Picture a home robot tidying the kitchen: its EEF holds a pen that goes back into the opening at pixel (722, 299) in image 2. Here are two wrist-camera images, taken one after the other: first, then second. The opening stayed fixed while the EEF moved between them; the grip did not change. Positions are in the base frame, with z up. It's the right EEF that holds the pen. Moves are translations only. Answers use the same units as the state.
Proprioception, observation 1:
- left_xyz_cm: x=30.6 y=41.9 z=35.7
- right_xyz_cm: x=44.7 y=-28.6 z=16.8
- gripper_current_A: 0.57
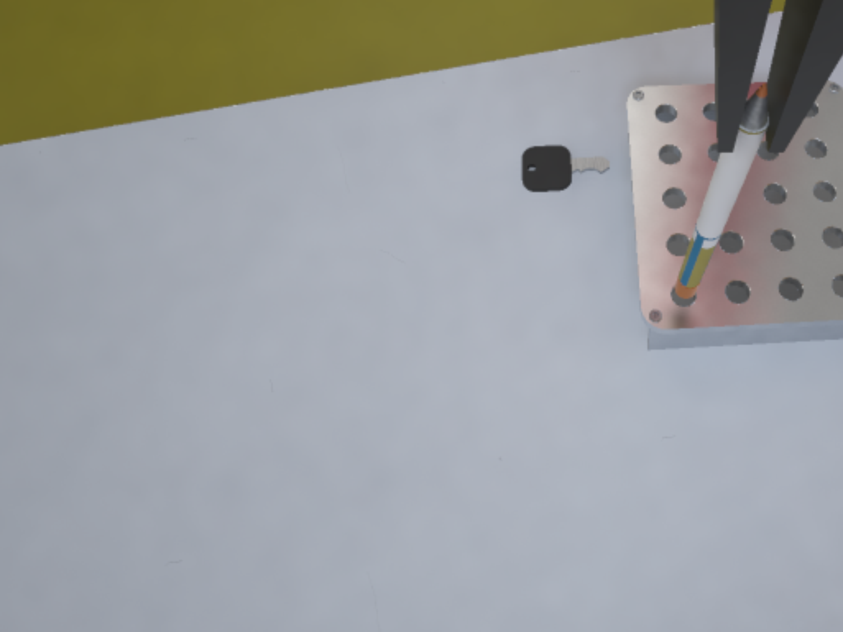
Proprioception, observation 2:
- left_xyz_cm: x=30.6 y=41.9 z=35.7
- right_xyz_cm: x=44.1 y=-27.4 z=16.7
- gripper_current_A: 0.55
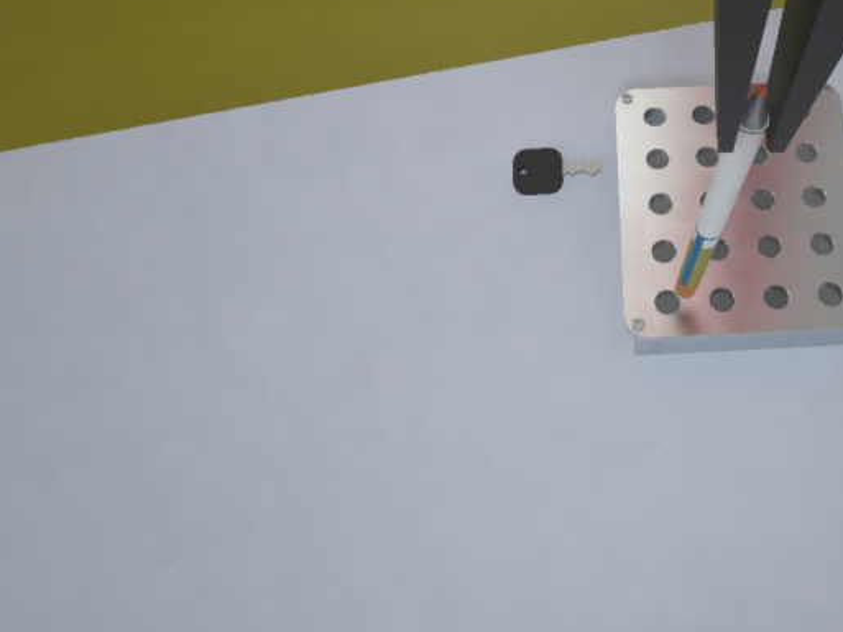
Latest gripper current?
0.55 A
